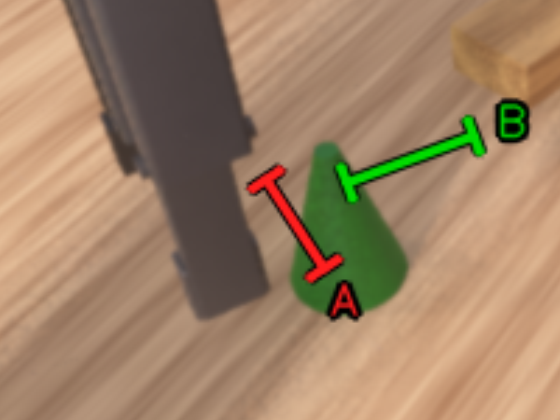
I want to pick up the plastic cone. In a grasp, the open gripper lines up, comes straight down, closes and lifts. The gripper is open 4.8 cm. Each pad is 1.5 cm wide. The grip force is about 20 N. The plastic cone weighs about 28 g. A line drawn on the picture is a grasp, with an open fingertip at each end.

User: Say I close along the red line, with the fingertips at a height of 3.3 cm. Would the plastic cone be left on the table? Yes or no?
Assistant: Yes
